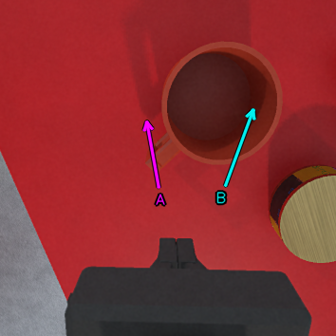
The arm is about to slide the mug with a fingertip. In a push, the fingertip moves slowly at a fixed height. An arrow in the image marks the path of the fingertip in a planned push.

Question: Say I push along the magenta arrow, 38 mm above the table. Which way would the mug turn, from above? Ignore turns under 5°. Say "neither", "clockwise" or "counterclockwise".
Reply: clockwise
